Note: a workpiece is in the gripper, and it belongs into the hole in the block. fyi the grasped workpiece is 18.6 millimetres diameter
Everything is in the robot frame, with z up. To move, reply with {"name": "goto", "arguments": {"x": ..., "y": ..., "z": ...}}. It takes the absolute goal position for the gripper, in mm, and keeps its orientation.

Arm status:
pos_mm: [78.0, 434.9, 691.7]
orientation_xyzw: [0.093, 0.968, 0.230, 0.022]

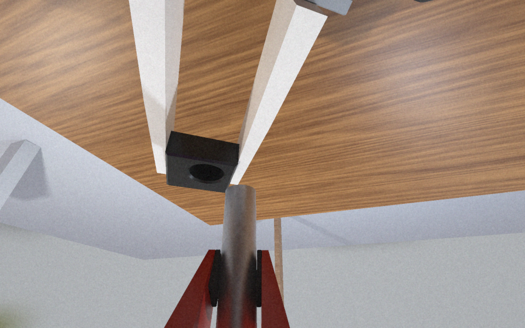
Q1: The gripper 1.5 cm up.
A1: {"name": "goto", "arguments": {"x": 78.0, "y": 434.9, "z": 706.7}}
